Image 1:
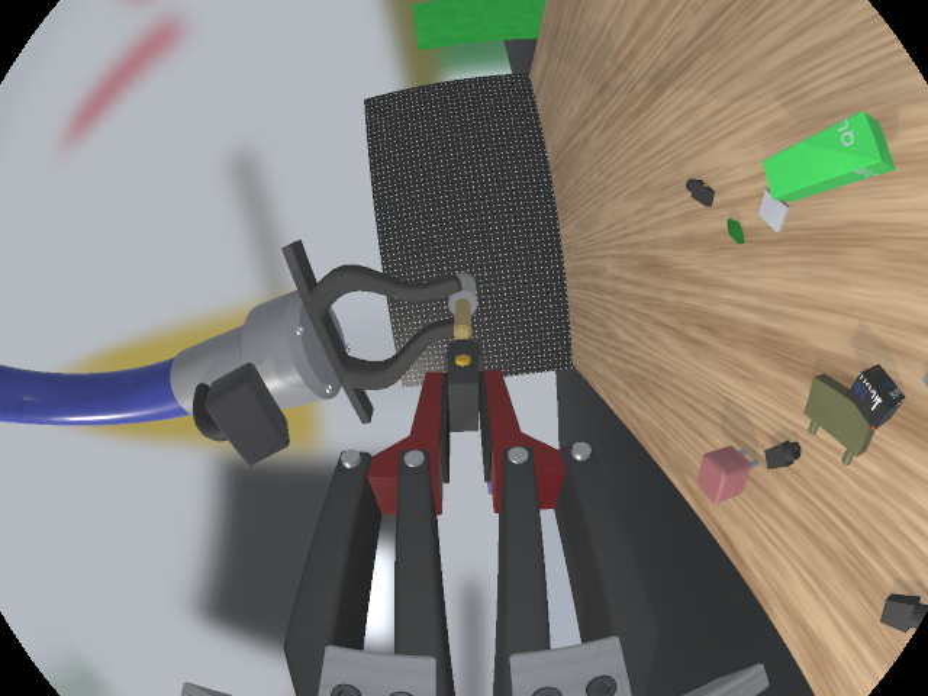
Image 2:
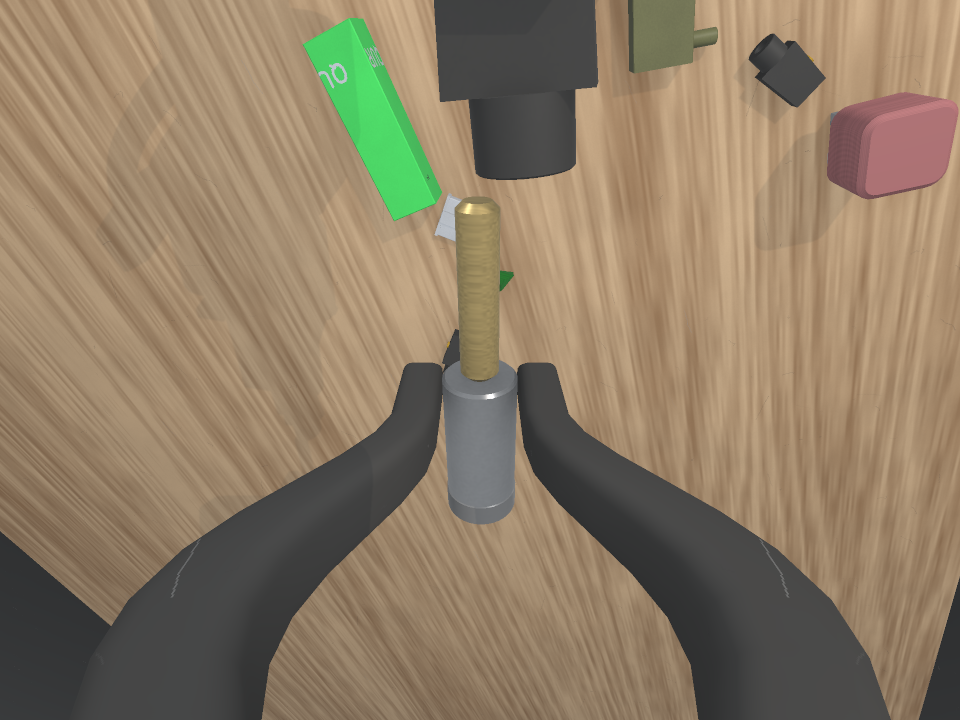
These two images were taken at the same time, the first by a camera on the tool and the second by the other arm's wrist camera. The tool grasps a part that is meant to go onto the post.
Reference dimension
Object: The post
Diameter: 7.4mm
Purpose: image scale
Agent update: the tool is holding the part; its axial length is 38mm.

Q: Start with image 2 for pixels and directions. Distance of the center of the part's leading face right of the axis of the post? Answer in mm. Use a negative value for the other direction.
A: 7.4
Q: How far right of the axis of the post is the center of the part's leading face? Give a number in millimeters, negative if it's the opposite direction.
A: 7.4
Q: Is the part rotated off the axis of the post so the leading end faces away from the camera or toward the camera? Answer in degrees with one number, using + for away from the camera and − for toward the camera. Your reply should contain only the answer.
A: -1
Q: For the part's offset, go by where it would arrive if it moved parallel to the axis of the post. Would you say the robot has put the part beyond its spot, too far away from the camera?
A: No
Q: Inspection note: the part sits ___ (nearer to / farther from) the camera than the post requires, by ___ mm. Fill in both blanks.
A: Nearer to, 1.0 mm
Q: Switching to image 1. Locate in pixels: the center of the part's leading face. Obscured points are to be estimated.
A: (464, 356)
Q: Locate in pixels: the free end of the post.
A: (462, 334)
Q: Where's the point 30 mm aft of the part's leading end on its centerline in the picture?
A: (463, 395)
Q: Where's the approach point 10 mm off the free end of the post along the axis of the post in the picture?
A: (462, 345)
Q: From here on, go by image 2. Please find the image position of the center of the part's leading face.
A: (525, 169)
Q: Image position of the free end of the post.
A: (477, 200)
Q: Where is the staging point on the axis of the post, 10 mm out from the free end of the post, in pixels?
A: (476, 131)
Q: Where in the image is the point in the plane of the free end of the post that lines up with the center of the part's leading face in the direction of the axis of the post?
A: (524, 201)
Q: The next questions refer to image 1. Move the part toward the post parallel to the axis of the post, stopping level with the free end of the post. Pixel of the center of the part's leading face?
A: (464, 350)
